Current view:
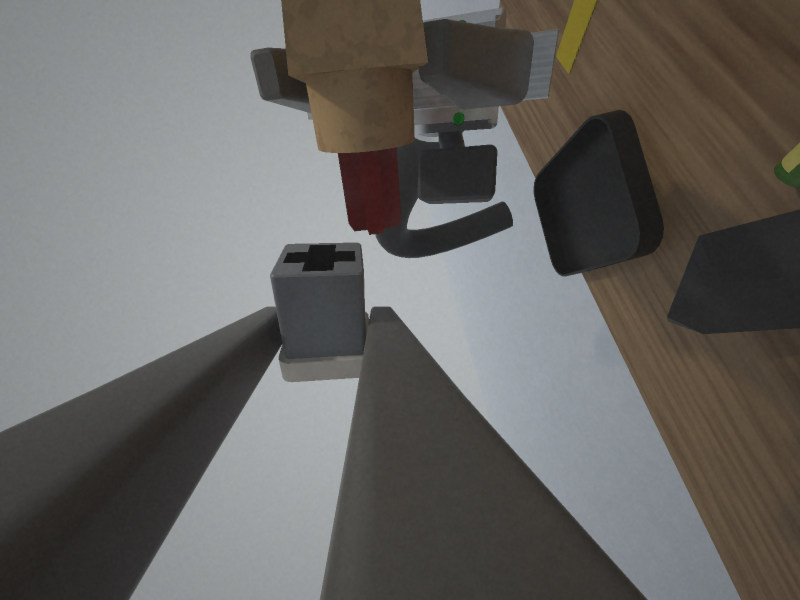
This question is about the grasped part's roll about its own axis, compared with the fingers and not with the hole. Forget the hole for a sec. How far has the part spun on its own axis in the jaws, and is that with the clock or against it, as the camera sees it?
18.6 degrees against the clock
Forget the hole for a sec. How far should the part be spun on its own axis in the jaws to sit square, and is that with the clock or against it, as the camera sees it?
18.6 degrees with the clock
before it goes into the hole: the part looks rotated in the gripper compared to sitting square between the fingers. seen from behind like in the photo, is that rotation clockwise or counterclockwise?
counterclockwise
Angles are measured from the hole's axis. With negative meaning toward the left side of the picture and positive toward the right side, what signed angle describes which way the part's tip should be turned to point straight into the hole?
-6.0°
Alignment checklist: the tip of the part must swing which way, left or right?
left
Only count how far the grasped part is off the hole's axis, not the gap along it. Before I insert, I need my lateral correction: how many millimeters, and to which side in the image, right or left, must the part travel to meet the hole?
14 mm, left
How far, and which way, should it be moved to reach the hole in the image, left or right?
14 mm left
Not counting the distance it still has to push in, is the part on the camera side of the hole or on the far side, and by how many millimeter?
On the far side, 15 mm.
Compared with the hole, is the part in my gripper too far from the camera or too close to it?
It's too far from the camera.
